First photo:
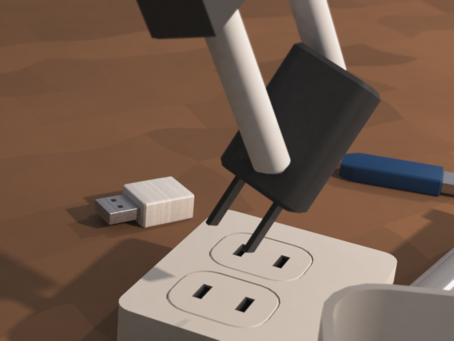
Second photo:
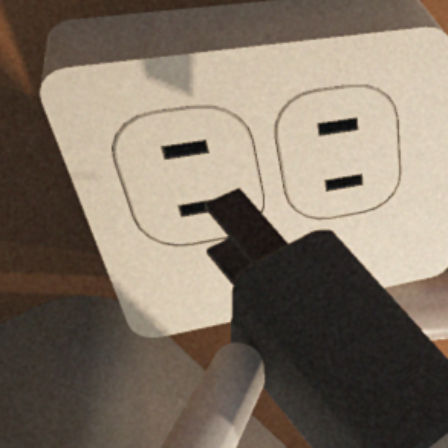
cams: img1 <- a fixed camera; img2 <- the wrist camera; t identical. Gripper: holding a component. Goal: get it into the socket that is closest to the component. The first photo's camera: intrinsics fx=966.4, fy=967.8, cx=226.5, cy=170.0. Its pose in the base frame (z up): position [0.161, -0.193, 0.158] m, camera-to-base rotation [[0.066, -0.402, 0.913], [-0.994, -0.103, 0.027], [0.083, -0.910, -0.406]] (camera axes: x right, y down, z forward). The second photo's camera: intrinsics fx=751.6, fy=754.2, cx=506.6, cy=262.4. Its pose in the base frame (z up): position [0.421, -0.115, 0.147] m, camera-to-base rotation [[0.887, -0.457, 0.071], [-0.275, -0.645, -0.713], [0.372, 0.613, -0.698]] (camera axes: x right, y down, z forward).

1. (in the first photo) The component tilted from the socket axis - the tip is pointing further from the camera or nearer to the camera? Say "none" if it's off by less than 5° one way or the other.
nearer
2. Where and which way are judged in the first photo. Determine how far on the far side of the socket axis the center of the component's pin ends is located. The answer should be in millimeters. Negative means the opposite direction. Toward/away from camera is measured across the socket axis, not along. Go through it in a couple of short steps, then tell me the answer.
The first photo: tip at x=229, y=238, socket at x=223, y=297
The second photo: tip at x=221, y=220, socket at x=193, y=179
Let g be the gap along the axis, d the offset away from the first photo's camera, and s the offset to the right in the first photo
s ≈ 0.0 mm
In the first photo it looks 15.9 mm out along the axis: 0.85 g + 0.52 d = 15.9
In the second photo it looks 3.5 mm across the axis (right is positive): 0.9 d + 0.44 s = 3.5
Solving: g = 16.3 mm, d = 3.9 mm
Answer: +3.9
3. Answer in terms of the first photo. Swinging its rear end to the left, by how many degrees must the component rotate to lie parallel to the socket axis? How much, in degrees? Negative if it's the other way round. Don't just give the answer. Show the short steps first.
Tip at x=229, y=238
50 mm back along its center line: x=332, y=80
If it were straight, that would be at x=246, y=59
The difference has a component of 90.5 px to the right
At about 3.93 px/mm, that's 90.5 / 3.93 = 23.0 mm
Its rear end leans asin(23.0 / 50) = 27° that way, so its tip points to the left
Answer: +27
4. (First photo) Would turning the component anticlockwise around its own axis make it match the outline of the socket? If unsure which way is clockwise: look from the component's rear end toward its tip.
yes
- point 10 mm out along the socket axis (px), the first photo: x=226, y=265
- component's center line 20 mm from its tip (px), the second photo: x=293, y=304
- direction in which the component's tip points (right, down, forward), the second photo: [-0.68, -0.69, 0.25]
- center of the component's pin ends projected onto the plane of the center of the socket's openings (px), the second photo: x=212, y=169
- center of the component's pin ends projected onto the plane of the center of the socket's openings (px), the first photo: x=224, y=290
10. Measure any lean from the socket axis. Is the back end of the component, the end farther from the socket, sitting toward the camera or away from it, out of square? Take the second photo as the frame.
Away from it
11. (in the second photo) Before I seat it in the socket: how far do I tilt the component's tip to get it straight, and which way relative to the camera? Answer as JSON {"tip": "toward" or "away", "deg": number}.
{"tip": "away", "deg": 20}
